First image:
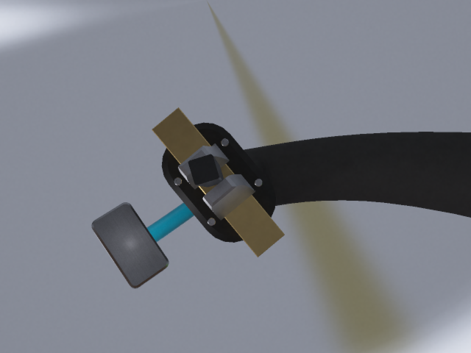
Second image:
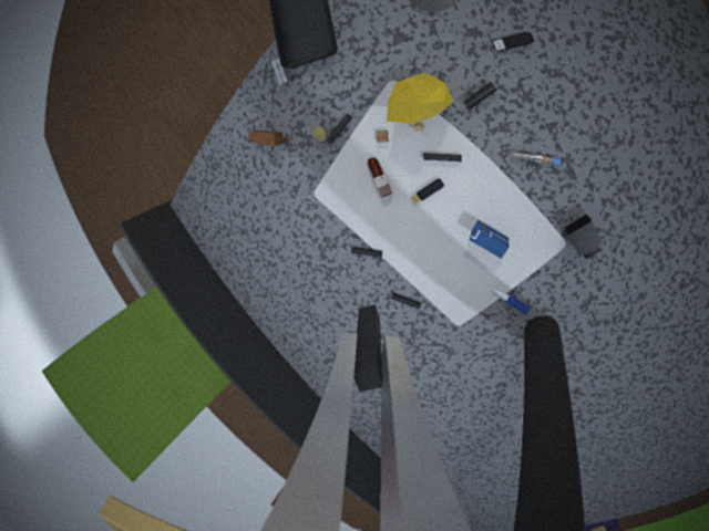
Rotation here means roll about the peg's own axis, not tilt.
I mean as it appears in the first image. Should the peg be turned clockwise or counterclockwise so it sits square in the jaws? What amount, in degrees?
Counterclockwise, 23 degrees
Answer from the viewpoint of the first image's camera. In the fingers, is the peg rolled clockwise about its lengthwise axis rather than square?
Yes
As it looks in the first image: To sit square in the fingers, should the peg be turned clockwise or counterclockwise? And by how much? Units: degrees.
Counterclockwise, 23 degrees
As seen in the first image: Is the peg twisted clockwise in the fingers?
Yes
